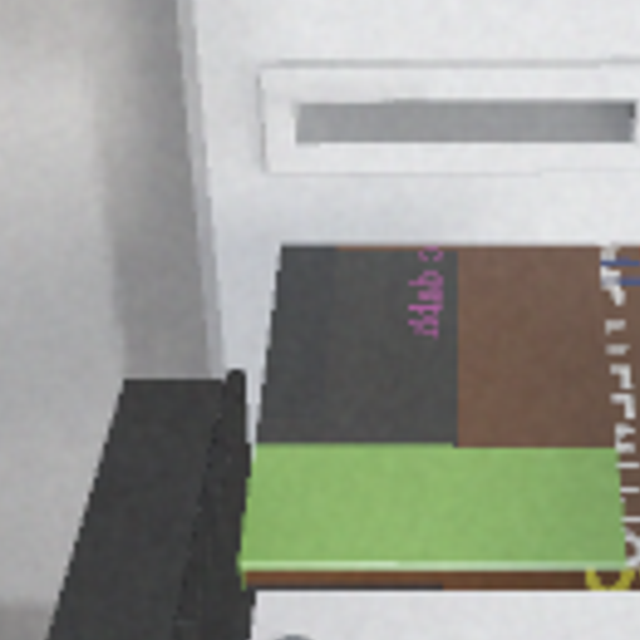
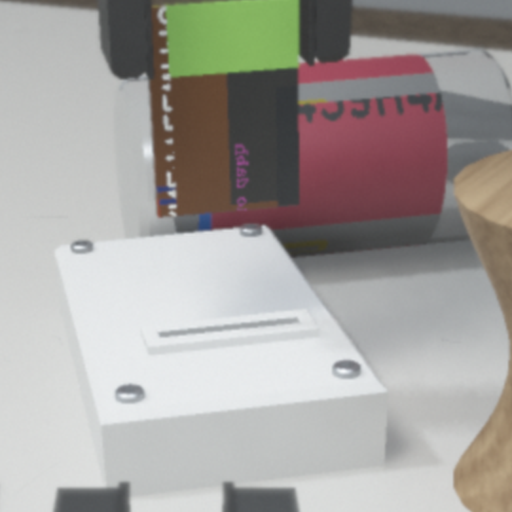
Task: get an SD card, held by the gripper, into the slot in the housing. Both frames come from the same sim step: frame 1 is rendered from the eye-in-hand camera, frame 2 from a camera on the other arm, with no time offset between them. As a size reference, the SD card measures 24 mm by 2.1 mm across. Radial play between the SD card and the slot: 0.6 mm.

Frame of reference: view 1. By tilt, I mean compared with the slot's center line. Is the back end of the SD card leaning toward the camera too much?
No
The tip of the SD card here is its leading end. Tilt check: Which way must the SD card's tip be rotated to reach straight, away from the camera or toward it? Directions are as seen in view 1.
The tip must be rotated 5° away from the camera.
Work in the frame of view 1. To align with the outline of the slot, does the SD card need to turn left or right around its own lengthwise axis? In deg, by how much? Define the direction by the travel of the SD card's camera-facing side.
0°
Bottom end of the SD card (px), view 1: [463, 255]
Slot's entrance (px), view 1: [463, 124]
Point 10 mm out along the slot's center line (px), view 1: [463, 184]
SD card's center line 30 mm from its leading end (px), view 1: [462, 555]
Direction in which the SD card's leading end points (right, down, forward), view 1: [0.00, -0.64, 0.77]
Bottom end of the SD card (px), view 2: [227, 210]
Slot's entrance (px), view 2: [229, 325]
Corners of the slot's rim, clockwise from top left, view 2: [157, 329], [297, 314], [301, 322], [160, 337]
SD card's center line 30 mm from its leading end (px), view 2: [221, 15]
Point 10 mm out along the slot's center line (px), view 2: [228, 271]
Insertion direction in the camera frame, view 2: [0.04, 0.84, 0.55]
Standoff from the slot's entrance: 20.6 mm
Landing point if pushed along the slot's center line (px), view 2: [230, 326]
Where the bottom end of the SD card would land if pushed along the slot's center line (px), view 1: [464, 122]
